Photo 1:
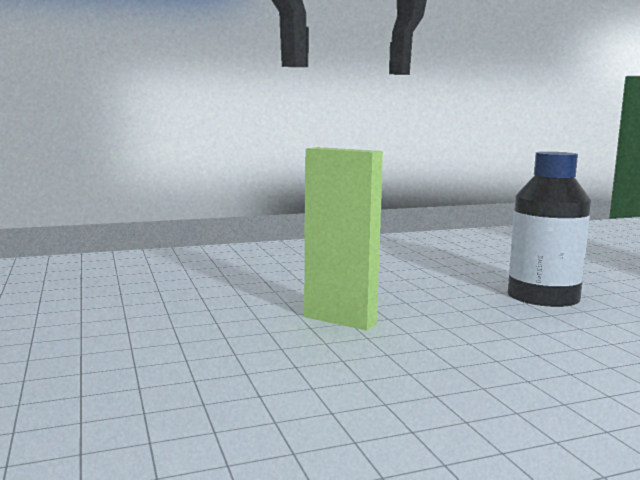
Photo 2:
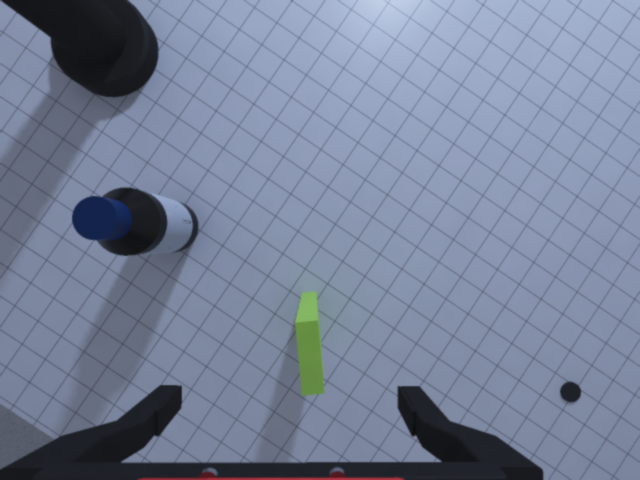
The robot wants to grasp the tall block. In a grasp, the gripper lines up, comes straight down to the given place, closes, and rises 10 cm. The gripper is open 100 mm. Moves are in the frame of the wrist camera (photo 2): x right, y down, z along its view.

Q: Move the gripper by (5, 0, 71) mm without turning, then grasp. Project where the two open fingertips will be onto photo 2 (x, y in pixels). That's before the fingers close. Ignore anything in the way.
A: (236, 343) and (378, 344)

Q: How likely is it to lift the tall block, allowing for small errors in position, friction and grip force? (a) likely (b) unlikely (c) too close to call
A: a

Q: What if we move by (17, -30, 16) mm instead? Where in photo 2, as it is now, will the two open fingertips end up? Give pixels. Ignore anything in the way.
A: (228, 322) and (421, 324)

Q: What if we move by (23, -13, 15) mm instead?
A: (240, 355) and (434, 356)
